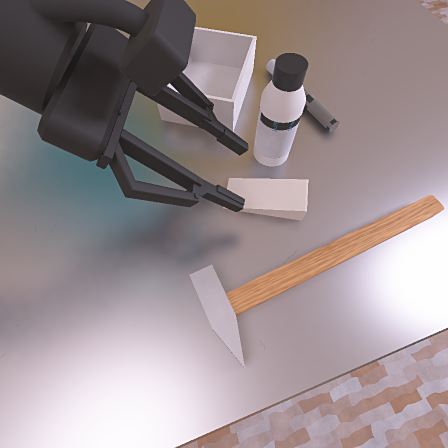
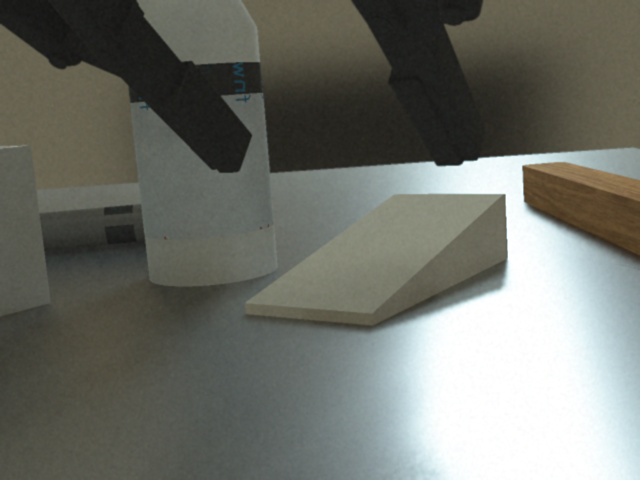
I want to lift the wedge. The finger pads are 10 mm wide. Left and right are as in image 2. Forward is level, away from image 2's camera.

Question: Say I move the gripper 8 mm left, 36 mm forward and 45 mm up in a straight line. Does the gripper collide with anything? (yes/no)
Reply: yes
